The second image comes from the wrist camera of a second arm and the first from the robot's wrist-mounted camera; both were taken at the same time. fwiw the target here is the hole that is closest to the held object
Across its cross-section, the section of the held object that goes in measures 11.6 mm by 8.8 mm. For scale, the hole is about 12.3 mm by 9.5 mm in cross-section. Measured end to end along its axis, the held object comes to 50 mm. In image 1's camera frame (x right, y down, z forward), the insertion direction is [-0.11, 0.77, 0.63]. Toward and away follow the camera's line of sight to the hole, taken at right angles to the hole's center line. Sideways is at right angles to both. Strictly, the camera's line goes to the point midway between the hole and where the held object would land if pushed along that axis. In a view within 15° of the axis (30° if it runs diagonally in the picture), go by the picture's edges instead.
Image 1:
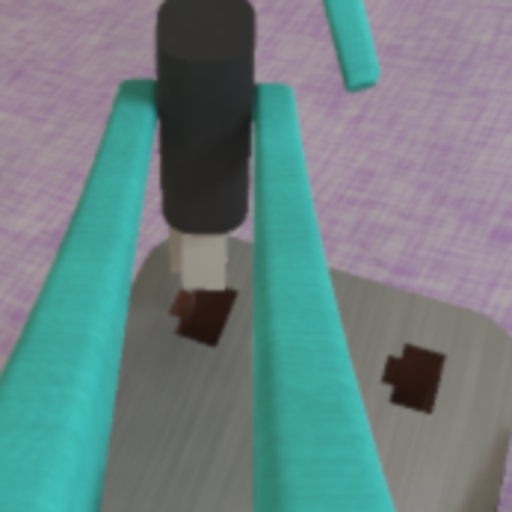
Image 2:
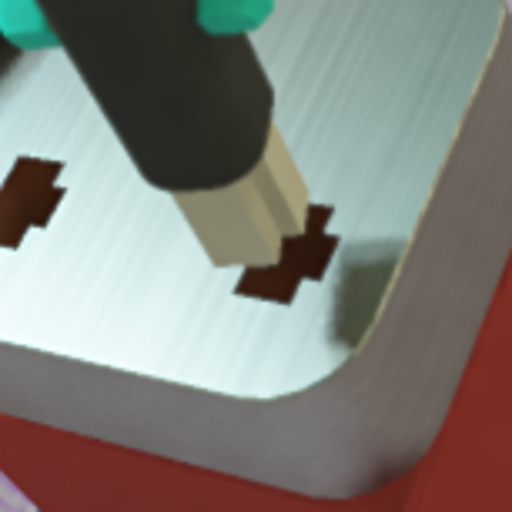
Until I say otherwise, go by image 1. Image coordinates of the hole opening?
(207, 312)

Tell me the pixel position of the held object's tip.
(205, 261)

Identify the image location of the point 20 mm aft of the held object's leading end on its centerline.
(205, 178)

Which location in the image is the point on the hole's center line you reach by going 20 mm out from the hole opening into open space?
(219, 241)

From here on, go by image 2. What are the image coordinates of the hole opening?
(283, 250)

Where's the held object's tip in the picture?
(254, 217)

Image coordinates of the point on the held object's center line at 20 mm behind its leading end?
(190, 99)

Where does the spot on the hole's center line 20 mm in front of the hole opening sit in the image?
(209, 139)

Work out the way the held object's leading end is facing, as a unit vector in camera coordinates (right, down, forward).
[0.28, 0.63, 0.72]

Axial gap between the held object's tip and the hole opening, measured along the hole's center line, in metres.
0.010 m

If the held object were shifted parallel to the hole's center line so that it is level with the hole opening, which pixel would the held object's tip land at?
(292, 273)

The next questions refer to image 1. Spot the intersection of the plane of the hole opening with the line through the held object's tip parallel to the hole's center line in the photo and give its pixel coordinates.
(199, 297)

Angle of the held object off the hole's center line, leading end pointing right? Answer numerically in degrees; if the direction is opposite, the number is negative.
5

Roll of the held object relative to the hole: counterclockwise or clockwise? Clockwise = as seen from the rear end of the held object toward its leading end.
Counterclockwise

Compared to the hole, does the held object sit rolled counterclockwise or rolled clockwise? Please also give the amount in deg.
17° counterclockwise

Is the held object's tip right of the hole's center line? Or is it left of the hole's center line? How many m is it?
0.002 m left

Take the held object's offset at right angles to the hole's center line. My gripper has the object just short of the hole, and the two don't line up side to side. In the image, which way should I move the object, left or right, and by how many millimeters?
Right, 2 mm

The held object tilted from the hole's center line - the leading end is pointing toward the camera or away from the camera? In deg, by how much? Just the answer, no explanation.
1° toward

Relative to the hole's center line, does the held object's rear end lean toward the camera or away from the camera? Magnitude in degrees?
1° away

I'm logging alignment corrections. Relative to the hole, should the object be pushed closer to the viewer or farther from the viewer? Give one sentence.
It should be pushed closer to the viewer.
